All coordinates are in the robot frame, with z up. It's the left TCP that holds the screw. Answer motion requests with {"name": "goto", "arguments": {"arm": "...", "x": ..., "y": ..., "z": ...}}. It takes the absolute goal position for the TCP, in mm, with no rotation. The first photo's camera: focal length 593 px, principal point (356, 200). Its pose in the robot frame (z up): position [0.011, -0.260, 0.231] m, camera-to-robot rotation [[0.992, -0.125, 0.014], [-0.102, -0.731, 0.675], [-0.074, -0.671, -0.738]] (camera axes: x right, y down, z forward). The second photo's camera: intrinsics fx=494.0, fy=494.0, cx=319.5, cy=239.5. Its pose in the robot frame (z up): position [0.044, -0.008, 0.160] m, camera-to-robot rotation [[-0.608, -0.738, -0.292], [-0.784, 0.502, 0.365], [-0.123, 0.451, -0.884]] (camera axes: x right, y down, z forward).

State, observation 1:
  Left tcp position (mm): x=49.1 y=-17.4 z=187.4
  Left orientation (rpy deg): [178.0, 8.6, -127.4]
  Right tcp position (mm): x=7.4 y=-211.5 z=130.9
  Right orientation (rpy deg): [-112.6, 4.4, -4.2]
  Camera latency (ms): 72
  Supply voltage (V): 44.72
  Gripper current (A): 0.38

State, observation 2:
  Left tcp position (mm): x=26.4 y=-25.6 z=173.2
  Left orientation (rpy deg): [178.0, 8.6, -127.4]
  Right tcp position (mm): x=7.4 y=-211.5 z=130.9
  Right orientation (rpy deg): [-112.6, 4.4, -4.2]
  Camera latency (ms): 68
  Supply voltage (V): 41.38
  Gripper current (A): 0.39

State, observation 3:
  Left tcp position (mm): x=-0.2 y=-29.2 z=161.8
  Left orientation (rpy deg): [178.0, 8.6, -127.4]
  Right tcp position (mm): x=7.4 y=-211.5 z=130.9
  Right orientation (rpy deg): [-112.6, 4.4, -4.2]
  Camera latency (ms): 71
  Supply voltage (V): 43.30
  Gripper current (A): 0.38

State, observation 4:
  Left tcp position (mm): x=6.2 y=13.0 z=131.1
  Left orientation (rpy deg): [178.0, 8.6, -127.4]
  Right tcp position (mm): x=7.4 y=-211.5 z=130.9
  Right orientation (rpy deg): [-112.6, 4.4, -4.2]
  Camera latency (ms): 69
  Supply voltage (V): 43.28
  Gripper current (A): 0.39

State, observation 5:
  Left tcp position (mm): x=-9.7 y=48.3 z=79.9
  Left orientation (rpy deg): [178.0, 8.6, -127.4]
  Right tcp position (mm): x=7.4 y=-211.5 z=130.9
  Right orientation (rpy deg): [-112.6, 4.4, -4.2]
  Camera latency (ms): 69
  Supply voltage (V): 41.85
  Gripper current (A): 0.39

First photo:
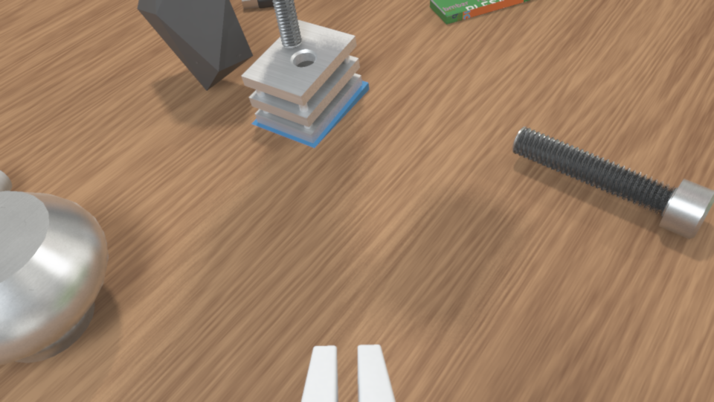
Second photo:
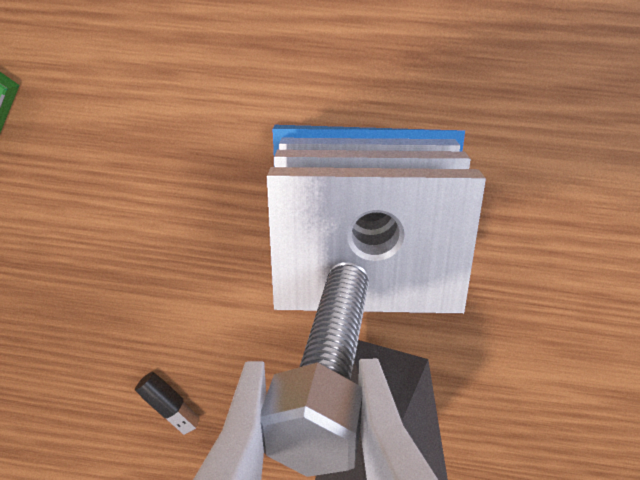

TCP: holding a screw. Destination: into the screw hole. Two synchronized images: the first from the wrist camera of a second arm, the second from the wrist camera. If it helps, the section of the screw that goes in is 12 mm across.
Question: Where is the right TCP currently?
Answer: x=7.4 y=-211.5 z=130.9
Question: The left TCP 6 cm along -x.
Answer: {"name": "goto", "arguments": {"arm": "left", "x": -69.7, "y": 48.3, "z": 79.9}}
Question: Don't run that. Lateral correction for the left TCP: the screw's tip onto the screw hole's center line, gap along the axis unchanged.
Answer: {"name": "goto", "arguments": {"arm": "left", "x": -3.9, "y": 34.9, "z": 79.3}}
